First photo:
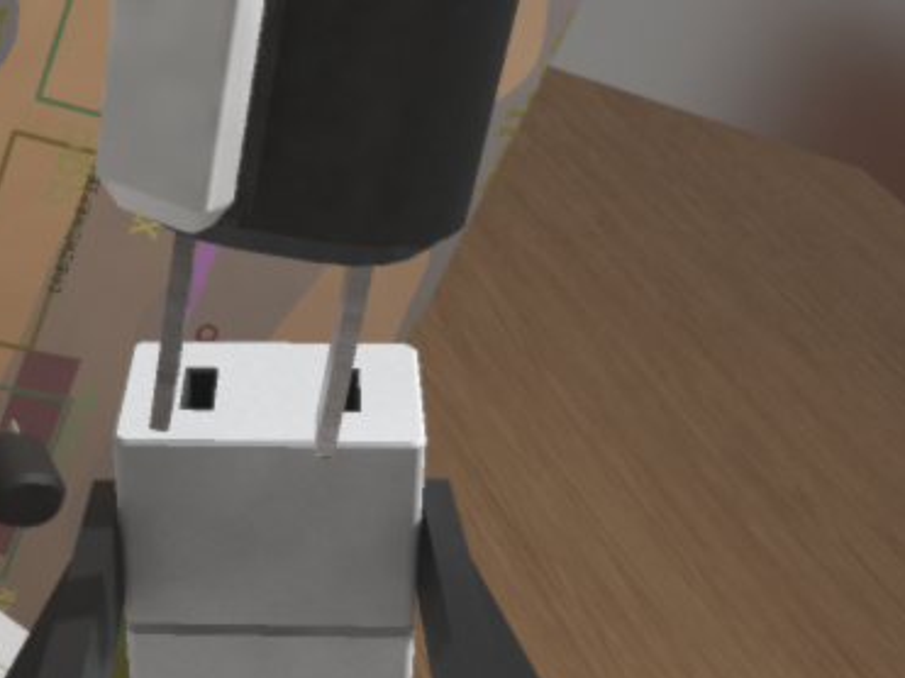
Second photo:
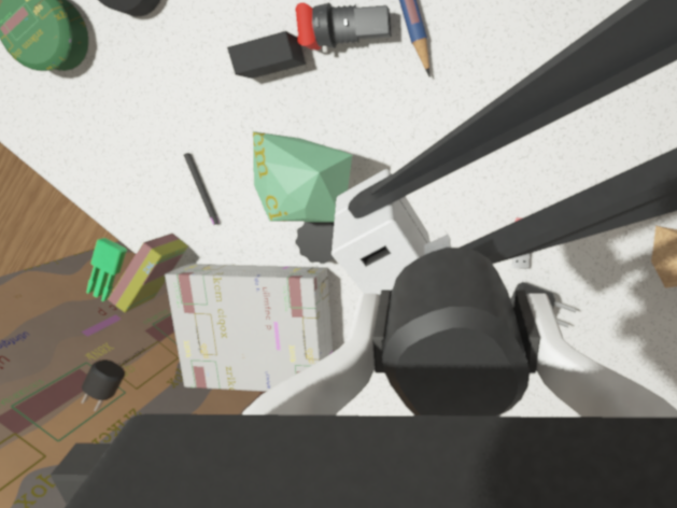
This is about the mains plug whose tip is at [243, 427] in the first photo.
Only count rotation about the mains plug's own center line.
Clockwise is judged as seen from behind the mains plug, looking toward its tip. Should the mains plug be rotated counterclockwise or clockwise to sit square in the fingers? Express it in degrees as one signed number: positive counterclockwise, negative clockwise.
-28
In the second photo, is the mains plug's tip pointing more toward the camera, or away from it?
Away
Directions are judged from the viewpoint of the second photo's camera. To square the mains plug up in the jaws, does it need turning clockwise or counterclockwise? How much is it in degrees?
Clockwise, 28°
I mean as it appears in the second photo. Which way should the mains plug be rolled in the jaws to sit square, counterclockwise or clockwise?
Clockwise
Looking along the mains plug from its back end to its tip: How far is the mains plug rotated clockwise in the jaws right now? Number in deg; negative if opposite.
-28
